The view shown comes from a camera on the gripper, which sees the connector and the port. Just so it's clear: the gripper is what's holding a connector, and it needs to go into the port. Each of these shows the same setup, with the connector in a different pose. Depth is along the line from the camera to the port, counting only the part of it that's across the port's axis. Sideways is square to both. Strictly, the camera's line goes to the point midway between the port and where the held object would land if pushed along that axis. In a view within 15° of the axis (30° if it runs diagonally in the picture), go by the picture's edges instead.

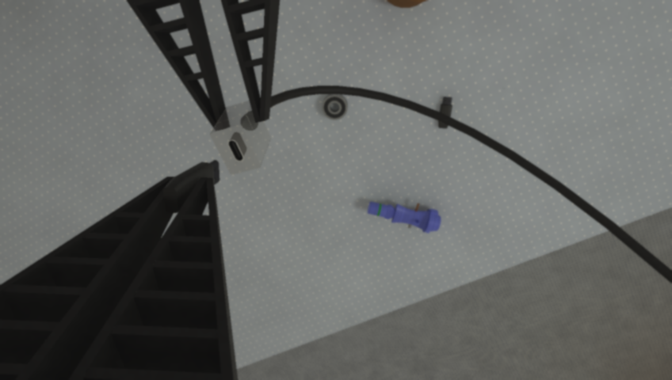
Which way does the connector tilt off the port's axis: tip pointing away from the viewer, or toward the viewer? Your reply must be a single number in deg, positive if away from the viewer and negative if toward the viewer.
8
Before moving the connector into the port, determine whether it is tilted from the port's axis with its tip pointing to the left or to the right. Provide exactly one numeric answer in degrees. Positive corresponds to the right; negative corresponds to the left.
15
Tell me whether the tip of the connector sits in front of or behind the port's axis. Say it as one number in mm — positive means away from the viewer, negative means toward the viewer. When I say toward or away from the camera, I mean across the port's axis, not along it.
3
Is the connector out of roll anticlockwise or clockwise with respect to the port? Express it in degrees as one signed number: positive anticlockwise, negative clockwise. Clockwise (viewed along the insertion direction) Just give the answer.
-18
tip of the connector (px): (216, 171)

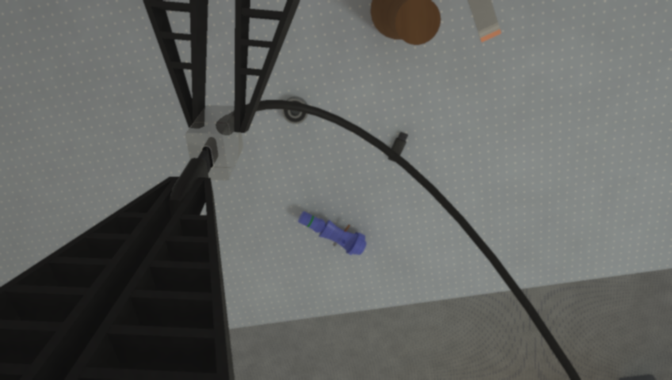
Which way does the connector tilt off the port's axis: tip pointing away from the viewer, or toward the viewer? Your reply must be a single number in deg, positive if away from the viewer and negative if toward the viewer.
0
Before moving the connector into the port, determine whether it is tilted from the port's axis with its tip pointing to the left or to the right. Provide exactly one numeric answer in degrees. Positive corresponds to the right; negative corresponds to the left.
0
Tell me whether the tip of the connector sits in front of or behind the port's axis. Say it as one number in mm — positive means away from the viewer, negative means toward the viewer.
0
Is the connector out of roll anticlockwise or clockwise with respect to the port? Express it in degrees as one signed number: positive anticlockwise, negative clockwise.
0
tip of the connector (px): (206, 160)

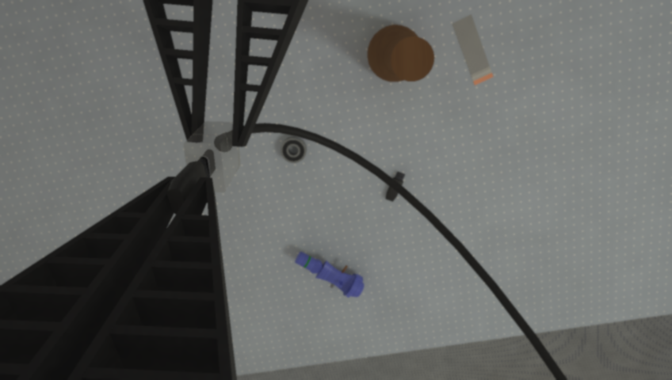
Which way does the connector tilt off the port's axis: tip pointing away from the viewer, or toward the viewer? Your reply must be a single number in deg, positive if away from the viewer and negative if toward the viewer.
6
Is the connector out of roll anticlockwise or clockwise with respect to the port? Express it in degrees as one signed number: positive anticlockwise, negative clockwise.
10
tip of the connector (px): (204, 169)

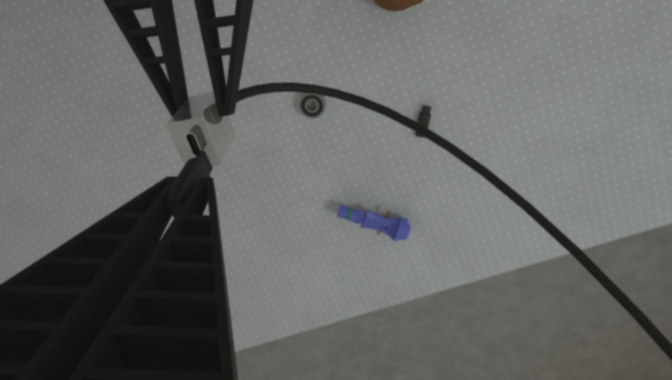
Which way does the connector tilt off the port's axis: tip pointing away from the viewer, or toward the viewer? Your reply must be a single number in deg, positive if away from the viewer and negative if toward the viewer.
0
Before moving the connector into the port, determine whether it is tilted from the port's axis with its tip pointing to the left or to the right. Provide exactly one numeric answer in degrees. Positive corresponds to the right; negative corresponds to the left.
0
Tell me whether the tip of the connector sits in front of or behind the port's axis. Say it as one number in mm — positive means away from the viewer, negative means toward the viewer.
2
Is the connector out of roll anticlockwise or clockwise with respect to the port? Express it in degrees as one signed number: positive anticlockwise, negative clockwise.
3
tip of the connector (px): (206, 160)

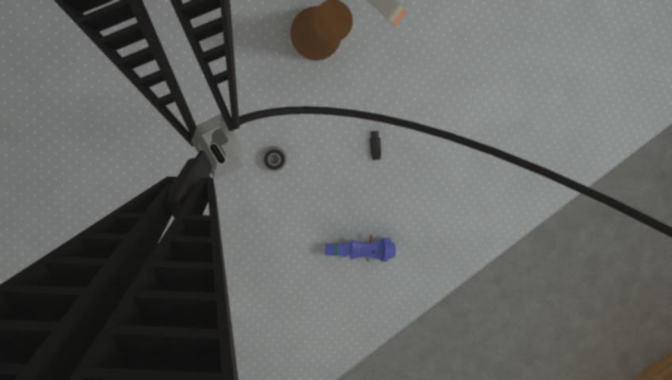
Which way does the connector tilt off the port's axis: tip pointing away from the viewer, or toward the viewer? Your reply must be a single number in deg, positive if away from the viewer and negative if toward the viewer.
-15
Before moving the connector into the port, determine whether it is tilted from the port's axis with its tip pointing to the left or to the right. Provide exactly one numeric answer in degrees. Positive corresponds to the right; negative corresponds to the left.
10
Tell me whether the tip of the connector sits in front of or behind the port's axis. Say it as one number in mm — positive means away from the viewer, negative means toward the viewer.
-4
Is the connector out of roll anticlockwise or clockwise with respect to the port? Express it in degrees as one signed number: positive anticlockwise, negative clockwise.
-8
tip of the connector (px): (206, 160)

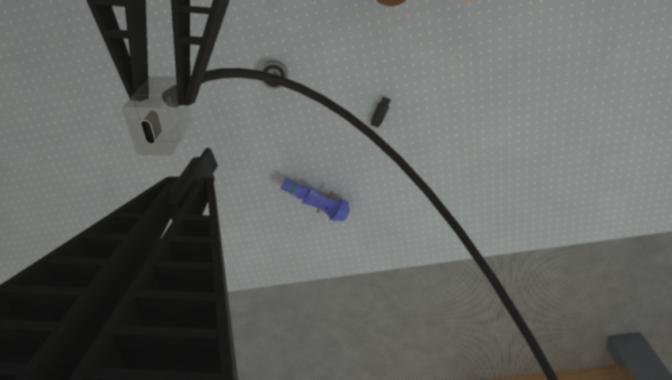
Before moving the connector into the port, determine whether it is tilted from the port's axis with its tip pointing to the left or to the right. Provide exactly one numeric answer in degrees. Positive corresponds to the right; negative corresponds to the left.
5
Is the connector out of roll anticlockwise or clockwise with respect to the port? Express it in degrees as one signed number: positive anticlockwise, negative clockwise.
11
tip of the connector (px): (211, 157)
